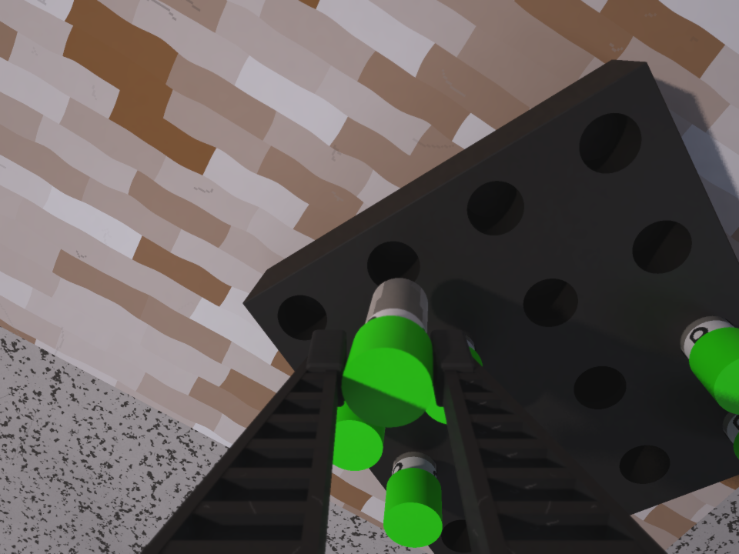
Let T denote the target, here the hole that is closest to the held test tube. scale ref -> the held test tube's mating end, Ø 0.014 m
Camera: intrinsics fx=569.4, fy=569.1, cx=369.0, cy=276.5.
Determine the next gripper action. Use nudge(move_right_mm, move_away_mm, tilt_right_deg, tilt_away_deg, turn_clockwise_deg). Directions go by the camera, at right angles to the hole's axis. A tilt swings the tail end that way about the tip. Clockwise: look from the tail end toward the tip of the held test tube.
nudge(-3.0, -2.8, 1, 2, 0)
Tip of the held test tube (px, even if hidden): (399, 302)
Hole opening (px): (393, 266)
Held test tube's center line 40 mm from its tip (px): (387, 386)
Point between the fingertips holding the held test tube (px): (388, 349)
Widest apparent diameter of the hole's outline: 53 px
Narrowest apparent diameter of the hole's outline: 49 px
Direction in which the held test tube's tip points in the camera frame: [0.11, -0.34, 0.93]
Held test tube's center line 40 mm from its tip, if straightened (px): (390, 392)
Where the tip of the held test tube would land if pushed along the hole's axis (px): (402, 277)
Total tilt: 1.9°
